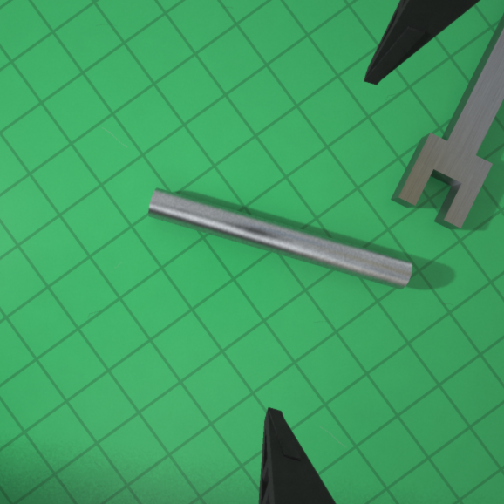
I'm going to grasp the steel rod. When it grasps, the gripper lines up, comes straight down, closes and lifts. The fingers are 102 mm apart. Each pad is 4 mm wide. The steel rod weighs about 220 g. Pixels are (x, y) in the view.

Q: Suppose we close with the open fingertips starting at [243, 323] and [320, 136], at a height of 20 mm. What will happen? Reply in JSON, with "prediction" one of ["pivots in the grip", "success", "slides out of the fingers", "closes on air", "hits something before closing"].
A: {"prediction": "closes on air"}
